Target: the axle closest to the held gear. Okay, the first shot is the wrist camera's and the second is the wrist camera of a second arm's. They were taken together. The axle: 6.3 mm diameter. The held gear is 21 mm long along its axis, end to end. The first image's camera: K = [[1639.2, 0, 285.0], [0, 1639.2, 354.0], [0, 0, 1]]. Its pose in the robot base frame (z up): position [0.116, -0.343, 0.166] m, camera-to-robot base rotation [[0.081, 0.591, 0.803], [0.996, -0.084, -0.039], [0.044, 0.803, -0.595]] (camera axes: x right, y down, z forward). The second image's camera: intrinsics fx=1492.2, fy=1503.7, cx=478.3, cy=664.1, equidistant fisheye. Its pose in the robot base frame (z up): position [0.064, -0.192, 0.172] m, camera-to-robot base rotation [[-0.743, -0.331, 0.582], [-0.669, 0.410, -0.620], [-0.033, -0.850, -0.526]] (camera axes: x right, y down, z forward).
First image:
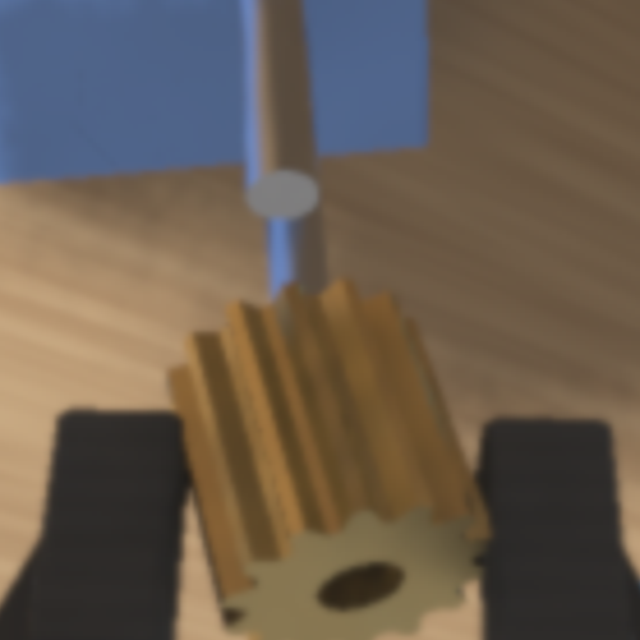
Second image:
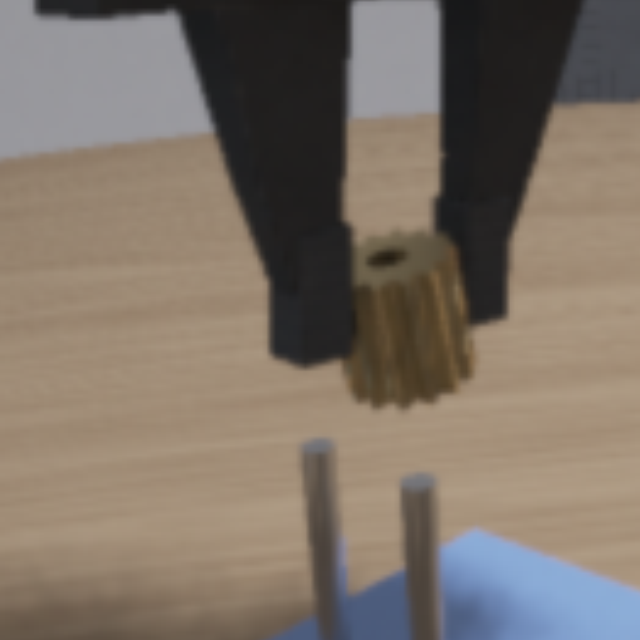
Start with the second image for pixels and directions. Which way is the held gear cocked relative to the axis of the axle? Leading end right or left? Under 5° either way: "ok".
Right
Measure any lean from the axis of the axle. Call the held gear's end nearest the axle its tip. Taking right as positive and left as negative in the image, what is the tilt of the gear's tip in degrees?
8°
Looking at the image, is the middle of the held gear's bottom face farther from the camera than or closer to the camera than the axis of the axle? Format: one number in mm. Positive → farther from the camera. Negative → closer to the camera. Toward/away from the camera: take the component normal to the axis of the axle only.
0.1
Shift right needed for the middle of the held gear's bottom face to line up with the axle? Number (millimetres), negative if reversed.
0.0
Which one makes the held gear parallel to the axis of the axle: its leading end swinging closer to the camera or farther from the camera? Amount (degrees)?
Closer, 8°
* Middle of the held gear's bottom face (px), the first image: (292, 365)
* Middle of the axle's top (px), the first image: (282, 195)
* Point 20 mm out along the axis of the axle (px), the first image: (293, 382)
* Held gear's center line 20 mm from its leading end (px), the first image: (357, 576)
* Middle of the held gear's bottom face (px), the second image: (412, 376)
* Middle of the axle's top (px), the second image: (418, 481)
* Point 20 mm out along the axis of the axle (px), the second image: (412, 366)
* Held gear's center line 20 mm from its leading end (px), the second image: (388, 263)
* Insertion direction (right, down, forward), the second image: [0.03, 0.85, 0.53]
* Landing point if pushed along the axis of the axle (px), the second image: (418, 481)
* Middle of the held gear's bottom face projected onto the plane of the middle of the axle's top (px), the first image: (282, 196)
